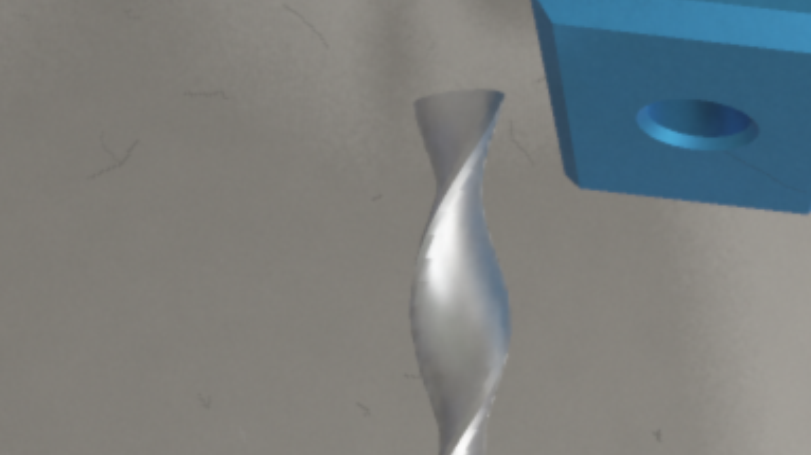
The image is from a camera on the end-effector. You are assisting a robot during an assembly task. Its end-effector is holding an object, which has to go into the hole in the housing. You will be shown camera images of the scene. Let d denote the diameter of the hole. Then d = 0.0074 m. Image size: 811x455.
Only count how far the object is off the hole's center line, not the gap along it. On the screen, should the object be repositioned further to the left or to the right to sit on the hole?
It should be repositioned further to the right.

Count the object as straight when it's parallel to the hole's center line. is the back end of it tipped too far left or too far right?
right
